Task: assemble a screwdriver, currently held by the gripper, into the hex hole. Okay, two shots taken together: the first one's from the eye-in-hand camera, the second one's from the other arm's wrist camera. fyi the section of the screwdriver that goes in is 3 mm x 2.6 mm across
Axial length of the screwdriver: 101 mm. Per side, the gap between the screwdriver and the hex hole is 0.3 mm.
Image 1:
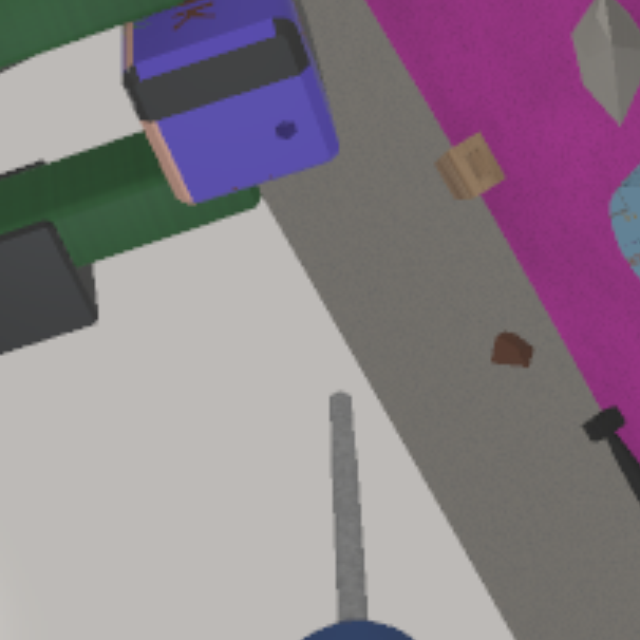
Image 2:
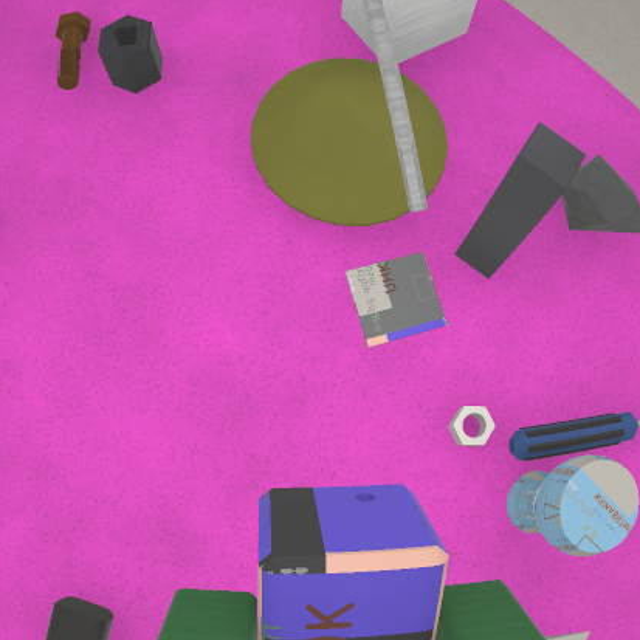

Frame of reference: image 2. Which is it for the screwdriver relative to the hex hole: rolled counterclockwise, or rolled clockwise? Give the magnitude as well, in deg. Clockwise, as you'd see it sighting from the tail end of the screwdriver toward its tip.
Can't tell exactly from this view: probably between 44° clockwise and 7° clockwise. A closer look or another angle would help.
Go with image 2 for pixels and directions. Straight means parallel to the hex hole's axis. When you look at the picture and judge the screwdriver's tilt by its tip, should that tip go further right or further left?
The tip should go further left.
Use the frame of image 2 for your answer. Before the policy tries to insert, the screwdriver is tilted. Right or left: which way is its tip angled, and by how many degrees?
Right, 10 degrees
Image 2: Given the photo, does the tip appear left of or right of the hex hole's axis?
Right
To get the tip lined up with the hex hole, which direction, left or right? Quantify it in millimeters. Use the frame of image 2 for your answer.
7.0 mm left
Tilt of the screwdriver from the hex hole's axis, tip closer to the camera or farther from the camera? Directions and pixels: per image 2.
Farther
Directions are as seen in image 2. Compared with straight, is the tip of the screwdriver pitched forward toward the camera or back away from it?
The tip is pitched back away from the camera.
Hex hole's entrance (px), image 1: [285, 130]
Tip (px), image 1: [340, 399]
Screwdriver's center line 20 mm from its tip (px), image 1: [347, 510]
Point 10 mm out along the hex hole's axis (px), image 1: [293, 169]
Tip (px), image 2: [418, 210]
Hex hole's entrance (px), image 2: [365, 497]
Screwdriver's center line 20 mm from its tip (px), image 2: [393, 86]
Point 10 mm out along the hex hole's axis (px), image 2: [368, 444]
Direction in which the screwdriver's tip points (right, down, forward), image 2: [0.20, 0.98, 0.07]
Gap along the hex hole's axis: 48.3 mm
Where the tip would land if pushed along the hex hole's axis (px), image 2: [406, 496]
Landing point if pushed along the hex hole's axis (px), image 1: [296, 165]
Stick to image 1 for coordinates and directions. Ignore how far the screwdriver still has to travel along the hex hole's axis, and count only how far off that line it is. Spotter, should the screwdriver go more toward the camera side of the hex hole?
Yes
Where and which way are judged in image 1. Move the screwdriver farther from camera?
No
